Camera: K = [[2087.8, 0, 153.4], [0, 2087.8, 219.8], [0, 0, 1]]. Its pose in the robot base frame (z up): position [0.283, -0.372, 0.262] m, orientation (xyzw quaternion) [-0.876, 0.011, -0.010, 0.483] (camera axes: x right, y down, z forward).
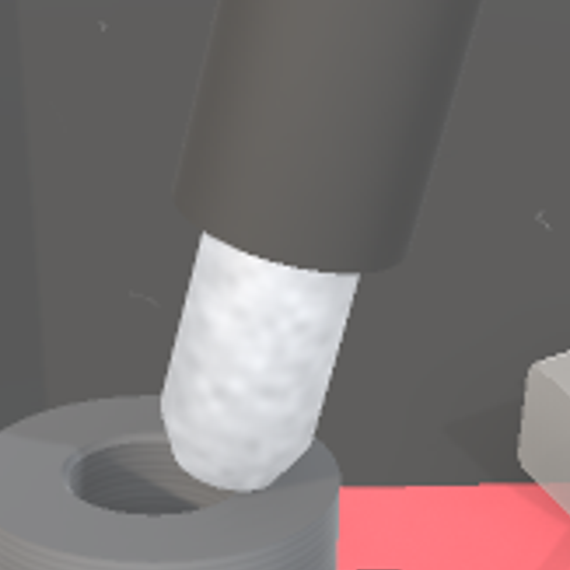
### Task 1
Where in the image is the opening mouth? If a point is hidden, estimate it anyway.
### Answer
(153, 471)

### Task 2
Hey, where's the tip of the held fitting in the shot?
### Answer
(225, 461)

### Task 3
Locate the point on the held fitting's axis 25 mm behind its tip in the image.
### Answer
(341, 28)

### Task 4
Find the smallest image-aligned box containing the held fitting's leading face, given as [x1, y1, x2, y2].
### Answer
[174, 433, 276, 490]

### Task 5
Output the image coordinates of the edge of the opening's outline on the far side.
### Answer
(155, 435)

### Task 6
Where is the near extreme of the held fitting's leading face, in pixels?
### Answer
(224, 488)

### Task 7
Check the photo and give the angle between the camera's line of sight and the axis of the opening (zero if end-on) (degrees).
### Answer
63.8°

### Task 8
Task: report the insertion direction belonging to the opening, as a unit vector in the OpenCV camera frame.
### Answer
[0.00, 0.94, 0.33]

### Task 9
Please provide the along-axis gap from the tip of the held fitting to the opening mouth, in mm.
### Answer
1 mm

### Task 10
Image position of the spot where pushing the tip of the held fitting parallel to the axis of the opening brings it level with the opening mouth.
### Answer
(224, 475)

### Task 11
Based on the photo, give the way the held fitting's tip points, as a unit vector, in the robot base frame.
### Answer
[-0.21, -0.14, -0.97]

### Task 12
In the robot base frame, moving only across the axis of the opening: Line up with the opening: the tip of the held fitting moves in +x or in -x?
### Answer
-x

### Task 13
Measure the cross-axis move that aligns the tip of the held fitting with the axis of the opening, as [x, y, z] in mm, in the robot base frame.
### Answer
[-3.8, 0.5, -0.1]

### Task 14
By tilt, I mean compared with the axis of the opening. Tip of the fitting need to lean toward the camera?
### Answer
Yes

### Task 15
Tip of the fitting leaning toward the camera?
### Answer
No

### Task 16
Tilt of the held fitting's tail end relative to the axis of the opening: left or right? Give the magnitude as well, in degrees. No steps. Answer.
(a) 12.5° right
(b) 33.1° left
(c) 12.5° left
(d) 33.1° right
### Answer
a
